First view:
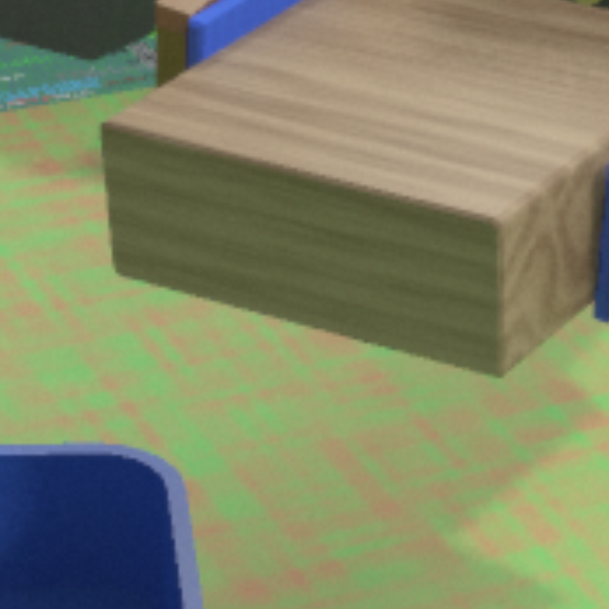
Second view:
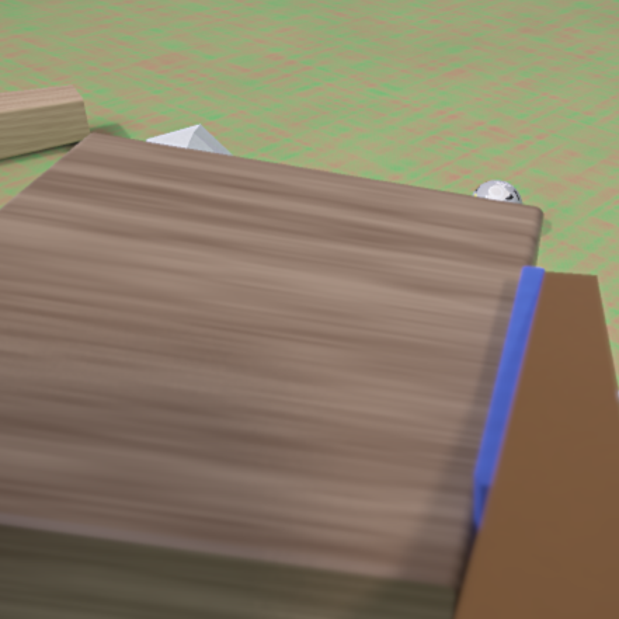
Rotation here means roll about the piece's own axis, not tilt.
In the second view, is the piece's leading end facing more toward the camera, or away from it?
away
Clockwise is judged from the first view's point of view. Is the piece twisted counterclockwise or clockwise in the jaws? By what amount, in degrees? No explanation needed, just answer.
counterclockwise, 6 degrees
